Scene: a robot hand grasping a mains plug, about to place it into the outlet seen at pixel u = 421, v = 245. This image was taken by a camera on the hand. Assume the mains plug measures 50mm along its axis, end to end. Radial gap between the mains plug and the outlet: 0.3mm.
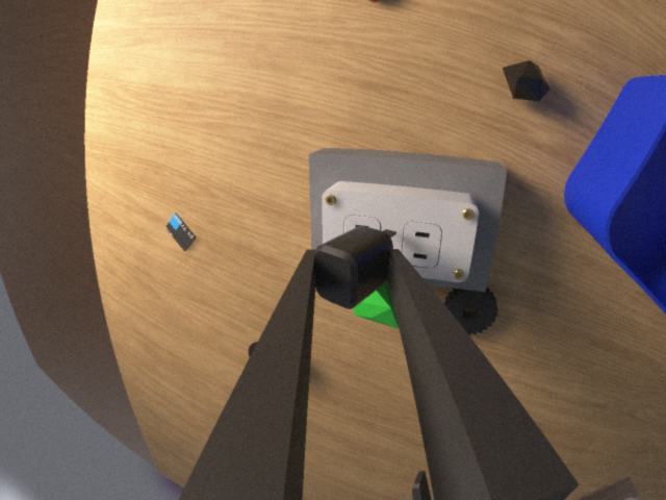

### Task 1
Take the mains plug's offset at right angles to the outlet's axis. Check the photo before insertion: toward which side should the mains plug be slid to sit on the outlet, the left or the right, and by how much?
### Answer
The right, 16.3 mm
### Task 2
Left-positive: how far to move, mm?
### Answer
-16.3 mm
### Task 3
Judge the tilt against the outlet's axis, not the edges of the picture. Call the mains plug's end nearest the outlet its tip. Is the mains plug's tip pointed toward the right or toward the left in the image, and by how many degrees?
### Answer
Toward the right, 20.3°
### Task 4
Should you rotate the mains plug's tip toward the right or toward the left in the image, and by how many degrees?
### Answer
Toward the left, 20.3°
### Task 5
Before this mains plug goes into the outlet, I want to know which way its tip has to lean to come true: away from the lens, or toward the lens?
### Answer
Away from the lens
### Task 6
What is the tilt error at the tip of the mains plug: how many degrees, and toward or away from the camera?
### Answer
4.3° toward the camera
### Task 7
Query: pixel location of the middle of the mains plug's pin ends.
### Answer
(390, 242)
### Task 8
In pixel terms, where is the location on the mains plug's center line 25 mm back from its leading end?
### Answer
(365, 258)
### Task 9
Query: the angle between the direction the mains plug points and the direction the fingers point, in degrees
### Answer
38.8
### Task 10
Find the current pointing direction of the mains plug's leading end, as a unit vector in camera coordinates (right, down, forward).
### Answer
[0.63, -0.33, 0.70]
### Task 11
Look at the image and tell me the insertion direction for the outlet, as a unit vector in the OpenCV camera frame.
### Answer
[0.31, -0.40, 0.86]
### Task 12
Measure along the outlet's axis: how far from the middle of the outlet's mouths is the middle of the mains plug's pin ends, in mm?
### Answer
4.0 mm
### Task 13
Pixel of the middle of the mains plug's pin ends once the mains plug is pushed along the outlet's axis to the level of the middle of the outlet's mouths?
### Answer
(392, 239)
